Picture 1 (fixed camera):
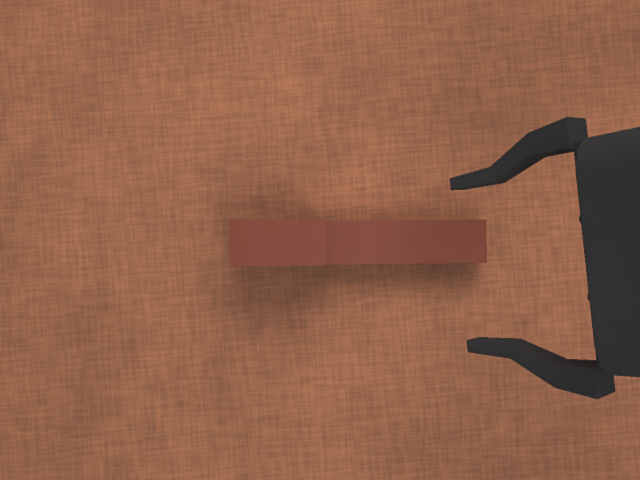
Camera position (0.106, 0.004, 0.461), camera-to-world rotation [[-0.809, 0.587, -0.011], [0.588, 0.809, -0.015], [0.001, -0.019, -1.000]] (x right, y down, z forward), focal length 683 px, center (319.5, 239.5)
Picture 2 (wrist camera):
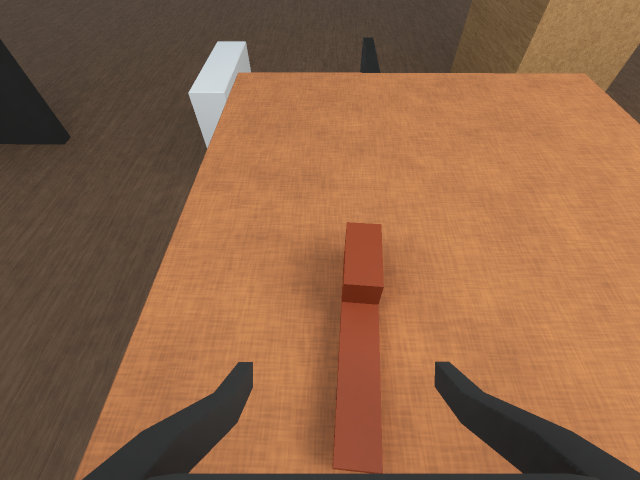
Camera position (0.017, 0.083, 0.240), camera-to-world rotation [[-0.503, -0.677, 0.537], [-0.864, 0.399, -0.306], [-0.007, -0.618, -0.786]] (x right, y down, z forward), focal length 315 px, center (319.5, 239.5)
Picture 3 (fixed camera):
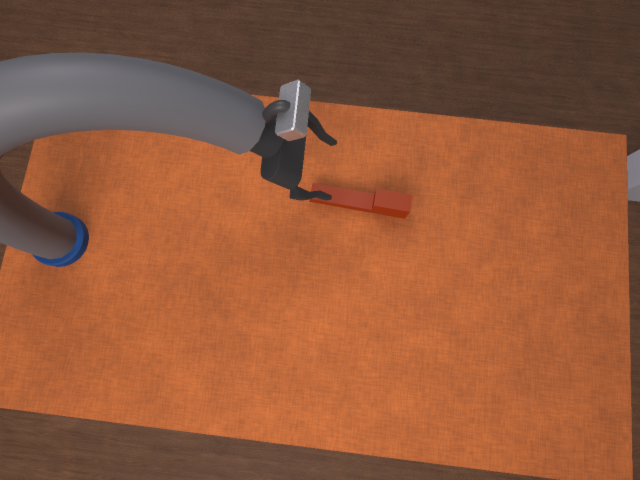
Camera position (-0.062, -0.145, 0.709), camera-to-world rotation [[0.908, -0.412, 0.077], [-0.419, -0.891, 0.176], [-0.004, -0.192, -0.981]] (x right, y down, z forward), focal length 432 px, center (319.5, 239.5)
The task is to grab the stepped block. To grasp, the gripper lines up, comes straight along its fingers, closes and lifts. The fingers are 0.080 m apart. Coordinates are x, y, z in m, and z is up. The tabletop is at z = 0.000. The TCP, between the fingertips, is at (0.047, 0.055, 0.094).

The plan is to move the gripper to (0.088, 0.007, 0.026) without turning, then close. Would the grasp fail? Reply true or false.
true

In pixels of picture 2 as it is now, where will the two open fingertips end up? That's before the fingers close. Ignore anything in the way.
(309, 314) and (419, 314)

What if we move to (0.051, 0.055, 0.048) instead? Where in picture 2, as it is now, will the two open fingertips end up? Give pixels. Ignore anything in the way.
(264, 390) and (406, 390)

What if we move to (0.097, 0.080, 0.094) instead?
(167, 310) and (326, 310)
